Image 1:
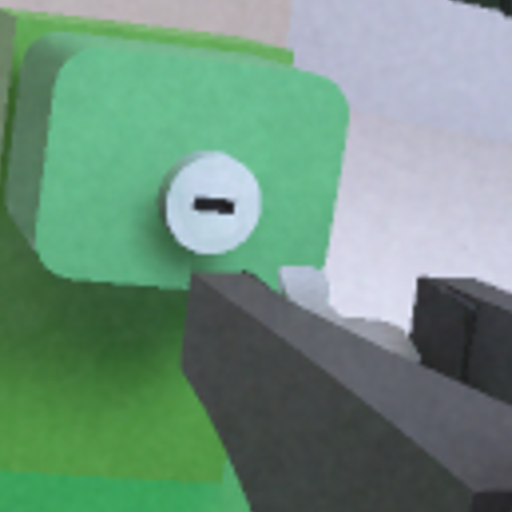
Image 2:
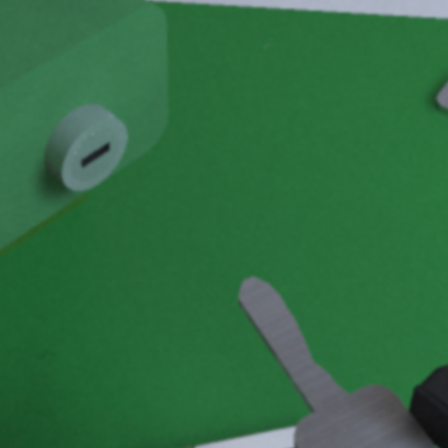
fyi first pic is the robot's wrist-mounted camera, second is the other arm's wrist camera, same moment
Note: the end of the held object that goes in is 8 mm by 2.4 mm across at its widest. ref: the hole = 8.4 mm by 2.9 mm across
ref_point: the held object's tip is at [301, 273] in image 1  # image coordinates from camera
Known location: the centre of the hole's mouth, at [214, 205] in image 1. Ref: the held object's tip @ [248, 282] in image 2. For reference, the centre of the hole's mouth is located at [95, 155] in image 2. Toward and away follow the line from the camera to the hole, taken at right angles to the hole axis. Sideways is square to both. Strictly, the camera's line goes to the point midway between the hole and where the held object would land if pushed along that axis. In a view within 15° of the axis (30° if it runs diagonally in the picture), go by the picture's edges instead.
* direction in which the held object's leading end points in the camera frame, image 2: [-0.45, -0.64, 0.62]
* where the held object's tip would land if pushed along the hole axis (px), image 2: [95, 157]
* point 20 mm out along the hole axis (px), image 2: [154, 203]
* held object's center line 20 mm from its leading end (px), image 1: [313, 304]
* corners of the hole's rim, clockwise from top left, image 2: [80, 159], [109, 141], [109, 150], [81, 168]
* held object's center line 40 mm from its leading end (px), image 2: [358, 440]
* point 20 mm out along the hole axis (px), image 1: [246, 228]
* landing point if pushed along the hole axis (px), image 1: [213, 209]

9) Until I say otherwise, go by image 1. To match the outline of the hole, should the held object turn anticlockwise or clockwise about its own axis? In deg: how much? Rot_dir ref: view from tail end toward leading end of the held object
clockwise, 3 degrees

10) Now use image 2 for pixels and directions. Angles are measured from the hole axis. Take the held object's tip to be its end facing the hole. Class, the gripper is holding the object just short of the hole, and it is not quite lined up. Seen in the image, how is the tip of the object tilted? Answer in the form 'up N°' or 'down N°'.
up 14°

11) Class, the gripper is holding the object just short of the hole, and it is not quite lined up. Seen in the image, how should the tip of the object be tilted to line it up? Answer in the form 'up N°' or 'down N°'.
down 14°
